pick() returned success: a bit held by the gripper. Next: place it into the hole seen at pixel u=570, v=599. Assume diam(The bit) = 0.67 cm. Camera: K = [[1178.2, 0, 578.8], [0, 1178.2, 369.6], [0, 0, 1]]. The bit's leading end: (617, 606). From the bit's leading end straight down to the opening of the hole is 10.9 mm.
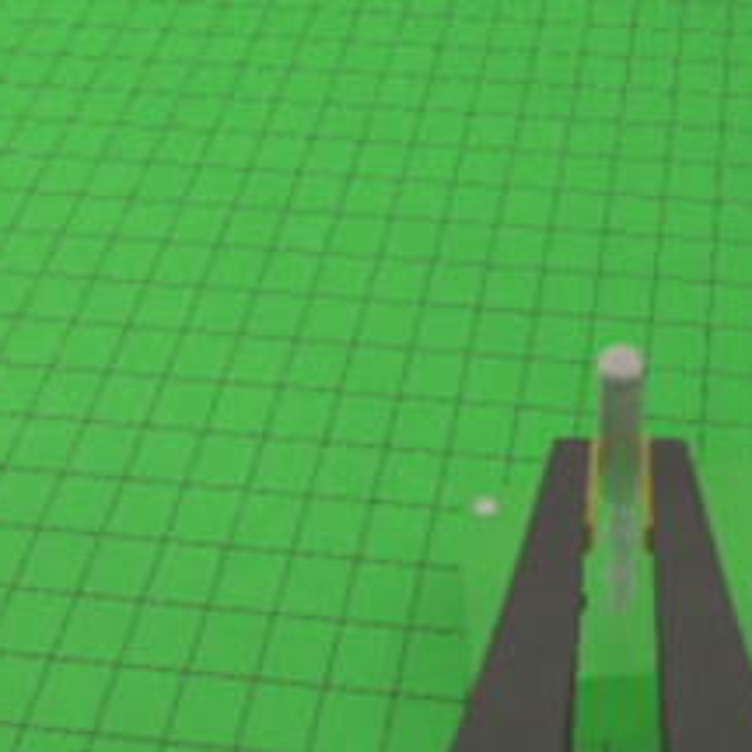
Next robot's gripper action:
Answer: Move the bit 0.97 cm left and 0.68 cm away from the camera. Then push it straight in.
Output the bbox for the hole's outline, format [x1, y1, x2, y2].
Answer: [552, 583, 587, 616]
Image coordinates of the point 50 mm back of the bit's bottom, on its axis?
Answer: (619, 473)
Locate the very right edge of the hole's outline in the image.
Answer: (587, 599)
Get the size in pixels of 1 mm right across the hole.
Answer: 4.8
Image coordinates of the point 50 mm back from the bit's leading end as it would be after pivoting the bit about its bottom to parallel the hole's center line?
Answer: (619, 473)
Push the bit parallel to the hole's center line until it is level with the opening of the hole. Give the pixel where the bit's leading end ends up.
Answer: (617, 629)
